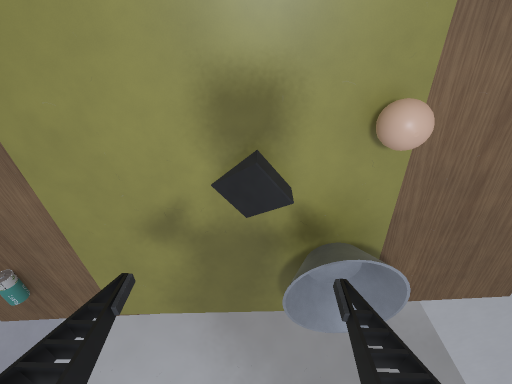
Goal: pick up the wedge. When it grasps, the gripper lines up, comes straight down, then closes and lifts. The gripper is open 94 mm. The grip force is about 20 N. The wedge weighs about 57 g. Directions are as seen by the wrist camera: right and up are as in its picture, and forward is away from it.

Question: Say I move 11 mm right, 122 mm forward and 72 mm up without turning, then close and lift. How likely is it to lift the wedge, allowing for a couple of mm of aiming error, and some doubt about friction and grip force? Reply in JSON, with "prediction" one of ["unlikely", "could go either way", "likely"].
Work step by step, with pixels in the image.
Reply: Open fingertips: (207, 159) and (305, 161)
Their height above the table: 18 mm
Way in: clear.
The fingers overlap it by 11 mm from their tips.
They meet a corner or a slope.
That's too steep for friction to hold.
Answer: {"prediction": "unlikely"}
